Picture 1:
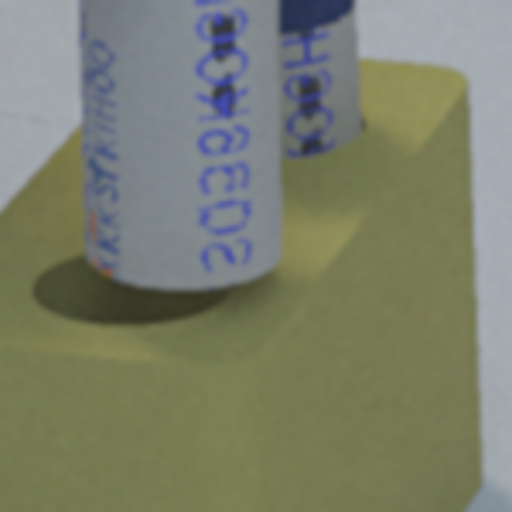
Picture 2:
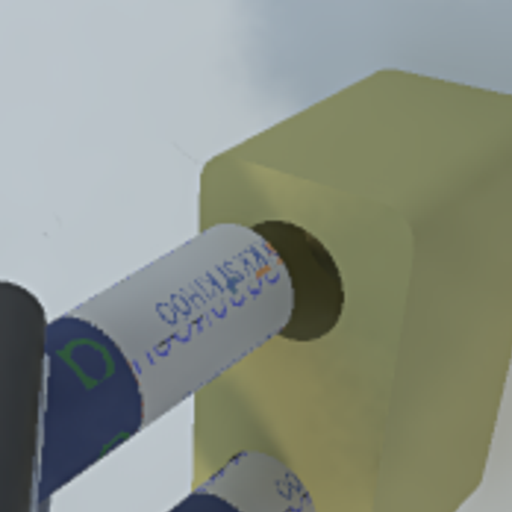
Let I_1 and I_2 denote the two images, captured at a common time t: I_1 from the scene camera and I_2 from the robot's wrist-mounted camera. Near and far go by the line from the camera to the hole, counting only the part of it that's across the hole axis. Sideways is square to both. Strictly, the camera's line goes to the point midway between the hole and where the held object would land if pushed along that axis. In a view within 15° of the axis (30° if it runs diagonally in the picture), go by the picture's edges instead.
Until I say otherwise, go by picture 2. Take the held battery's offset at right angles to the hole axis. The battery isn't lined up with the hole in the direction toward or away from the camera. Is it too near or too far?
Too far
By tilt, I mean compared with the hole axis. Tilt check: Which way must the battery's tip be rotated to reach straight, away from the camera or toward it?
The tip must be rotated 2.1° away from the camera.
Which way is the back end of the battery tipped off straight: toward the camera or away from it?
The back end is tipped away from the camera.
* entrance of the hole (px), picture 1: (133,286)
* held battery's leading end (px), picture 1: (184,256)
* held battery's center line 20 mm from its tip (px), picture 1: (179,57)
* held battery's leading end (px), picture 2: (242,281)
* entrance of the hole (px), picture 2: (286,282)
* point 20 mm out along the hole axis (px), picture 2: (201,339)
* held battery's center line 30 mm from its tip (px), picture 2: (100,373)
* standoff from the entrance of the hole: 4 mm
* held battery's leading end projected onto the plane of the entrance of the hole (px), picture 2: (257,271)
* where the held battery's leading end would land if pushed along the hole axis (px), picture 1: (186,290)
